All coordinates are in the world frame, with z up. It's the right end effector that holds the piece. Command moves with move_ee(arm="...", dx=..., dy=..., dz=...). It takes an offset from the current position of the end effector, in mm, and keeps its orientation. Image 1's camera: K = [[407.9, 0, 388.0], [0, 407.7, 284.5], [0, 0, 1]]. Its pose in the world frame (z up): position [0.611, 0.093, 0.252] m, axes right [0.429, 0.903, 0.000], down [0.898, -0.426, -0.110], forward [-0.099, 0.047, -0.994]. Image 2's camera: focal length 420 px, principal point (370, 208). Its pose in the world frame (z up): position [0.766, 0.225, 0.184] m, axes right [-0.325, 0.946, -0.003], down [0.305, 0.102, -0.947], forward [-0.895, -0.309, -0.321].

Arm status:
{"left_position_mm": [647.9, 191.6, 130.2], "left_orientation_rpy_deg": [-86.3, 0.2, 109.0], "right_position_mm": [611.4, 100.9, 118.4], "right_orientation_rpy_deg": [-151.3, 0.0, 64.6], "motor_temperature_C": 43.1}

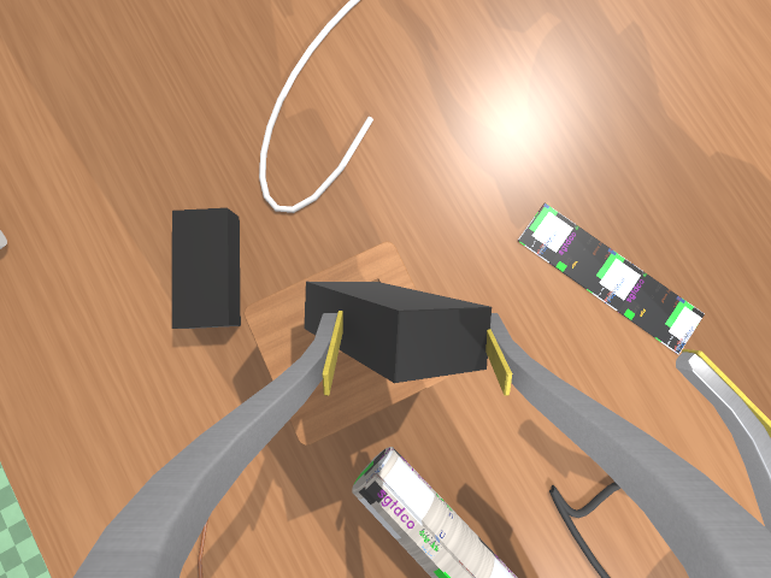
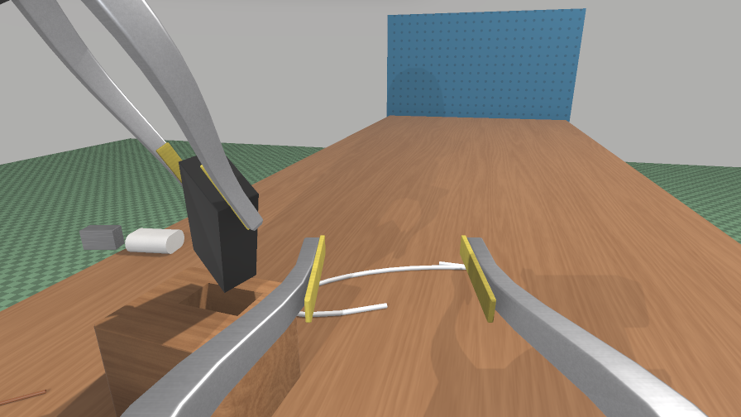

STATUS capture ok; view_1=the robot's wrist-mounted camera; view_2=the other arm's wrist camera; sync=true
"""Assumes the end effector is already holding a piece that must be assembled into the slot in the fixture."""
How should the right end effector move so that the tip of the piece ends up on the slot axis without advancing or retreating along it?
move_ee(arm="right", dx=6.3, dy=0.3, dz=0.0)

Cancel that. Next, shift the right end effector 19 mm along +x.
move_ee(arm="right", dx=19.0, dy=0.0, dz=0.0)
